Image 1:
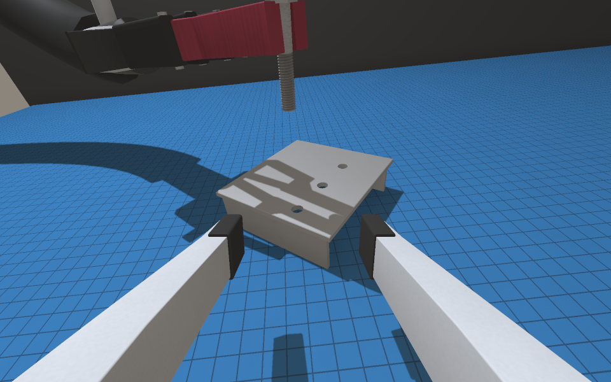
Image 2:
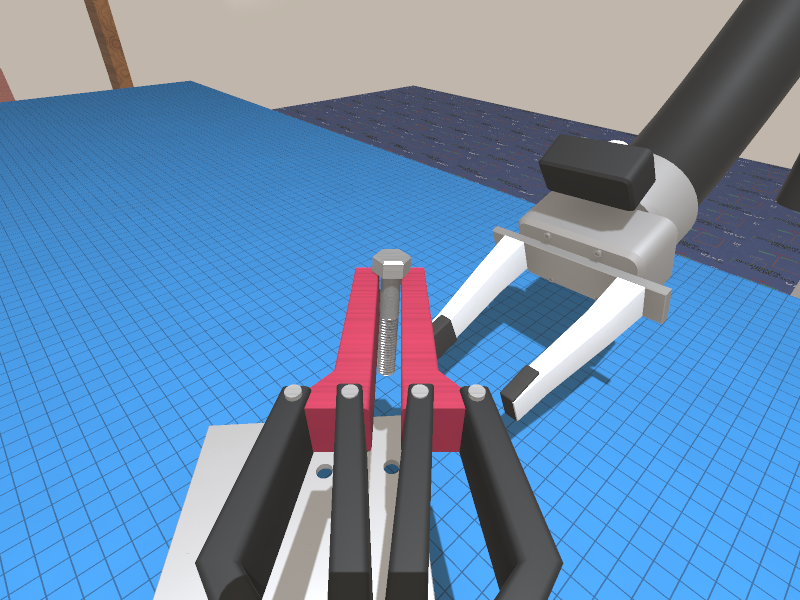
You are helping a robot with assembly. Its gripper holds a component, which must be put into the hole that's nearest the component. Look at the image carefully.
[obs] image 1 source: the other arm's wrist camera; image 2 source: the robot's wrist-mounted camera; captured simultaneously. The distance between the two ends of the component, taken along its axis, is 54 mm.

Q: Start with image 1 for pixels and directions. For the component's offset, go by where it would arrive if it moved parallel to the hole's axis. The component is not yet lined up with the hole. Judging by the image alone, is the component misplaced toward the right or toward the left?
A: Toward the right

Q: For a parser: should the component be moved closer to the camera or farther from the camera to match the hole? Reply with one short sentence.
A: It should be moved closer to the camera.

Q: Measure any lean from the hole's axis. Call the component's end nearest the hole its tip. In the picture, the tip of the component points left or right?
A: left

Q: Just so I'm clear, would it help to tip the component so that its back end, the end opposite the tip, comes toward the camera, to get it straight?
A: No
